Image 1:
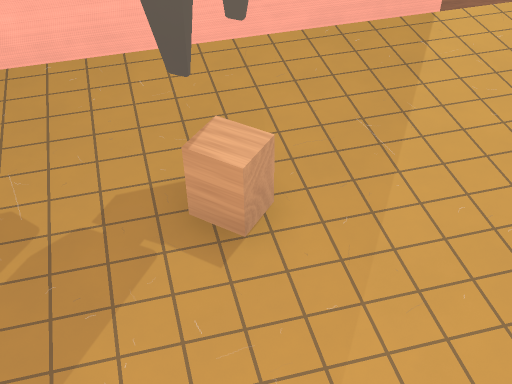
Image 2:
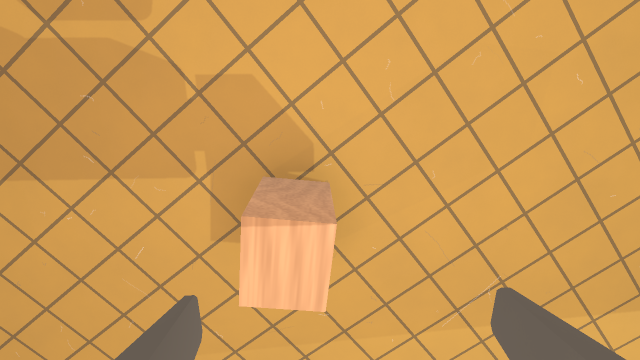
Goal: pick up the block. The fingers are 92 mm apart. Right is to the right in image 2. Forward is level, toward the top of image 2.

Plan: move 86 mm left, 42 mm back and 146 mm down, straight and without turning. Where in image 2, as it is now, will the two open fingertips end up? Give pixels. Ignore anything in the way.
(162, 229) and (277, 227)

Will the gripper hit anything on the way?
Yes

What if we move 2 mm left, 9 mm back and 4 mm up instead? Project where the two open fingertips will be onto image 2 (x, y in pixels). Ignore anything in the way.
(193, 346) and (490, 338)

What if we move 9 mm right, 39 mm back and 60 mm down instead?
(265, 293) and (435, 289)
